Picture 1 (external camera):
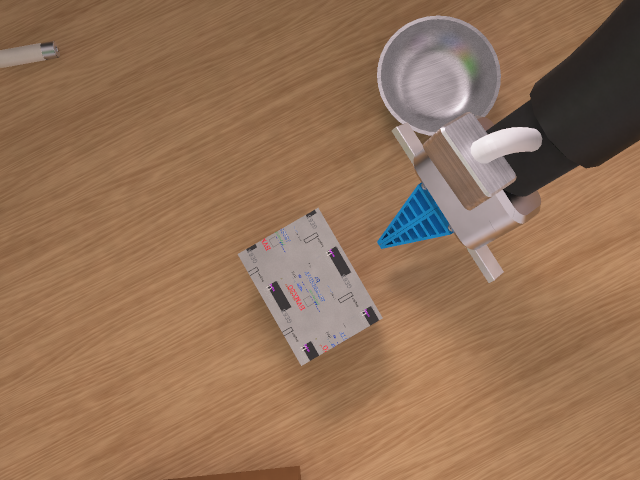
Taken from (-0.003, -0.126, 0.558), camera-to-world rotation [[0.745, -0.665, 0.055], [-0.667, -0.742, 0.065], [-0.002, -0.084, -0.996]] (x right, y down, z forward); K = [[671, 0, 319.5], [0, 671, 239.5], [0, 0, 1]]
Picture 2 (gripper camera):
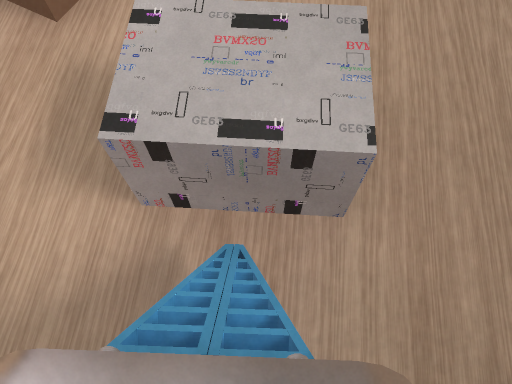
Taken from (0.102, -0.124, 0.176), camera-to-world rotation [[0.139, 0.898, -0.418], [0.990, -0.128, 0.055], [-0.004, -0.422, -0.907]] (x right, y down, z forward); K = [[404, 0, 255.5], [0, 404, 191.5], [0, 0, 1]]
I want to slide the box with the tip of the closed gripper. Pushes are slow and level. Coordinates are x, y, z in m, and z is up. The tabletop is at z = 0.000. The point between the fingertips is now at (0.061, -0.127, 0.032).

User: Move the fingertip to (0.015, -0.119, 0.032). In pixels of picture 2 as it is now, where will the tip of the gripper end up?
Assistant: (240, 148)

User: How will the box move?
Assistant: It slides along with almost no turn.
